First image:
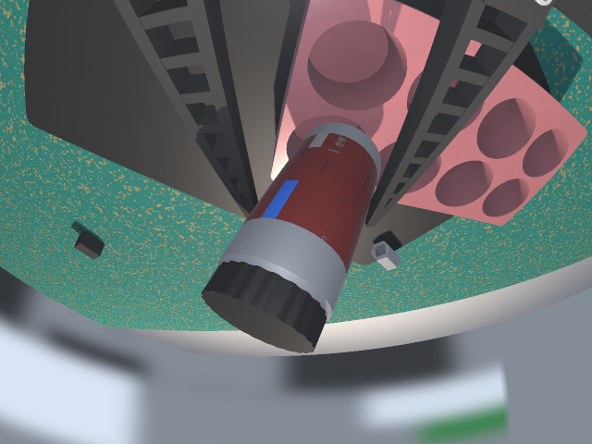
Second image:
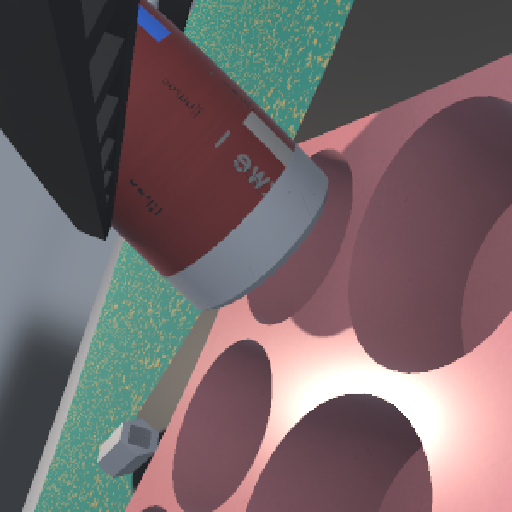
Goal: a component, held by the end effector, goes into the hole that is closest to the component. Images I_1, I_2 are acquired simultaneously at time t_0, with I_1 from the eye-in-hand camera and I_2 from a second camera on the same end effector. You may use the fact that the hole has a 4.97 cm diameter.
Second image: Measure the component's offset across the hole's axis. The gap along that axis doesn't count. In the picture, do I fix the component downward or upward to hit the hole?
Fix it upward in the picture.

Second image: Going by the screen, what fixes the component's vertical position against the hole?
Bring it higher

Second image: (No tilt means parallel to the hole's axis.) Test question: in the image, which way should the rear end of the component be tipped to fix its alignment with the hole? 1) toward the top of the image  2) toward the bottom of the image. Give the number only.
2

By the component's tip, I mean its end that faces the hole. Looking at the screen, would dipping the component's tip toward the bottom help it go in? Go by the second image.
No

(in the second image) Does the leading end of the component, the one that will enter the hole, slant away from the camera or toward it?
toward

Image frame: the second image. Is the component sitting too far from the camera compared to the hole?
No
